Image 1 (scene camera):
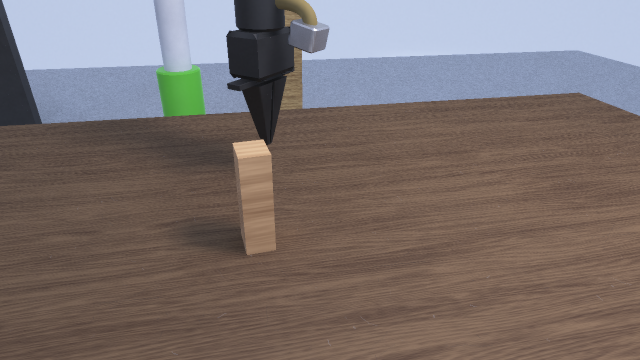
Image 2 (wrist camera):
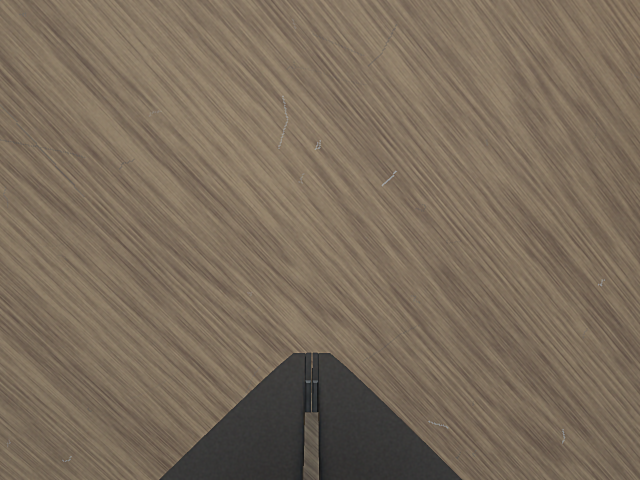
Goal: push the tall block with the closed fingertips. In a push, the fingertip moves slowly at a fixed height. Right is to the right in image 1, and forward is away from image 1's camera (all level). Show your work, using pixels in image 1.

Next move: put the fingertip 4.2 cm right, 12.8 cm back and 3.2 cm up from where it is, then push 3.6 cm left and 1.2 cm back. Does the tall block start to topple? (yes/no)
Center of mass: (254, 198)
Path: (297, 168) to (254, 174)
The push is 7.0 cm up, and the edge of the base is 1.3 cm past the center of mass.
Tipping takes table friction over about 0.2, and most tables have more.
Answer: yes
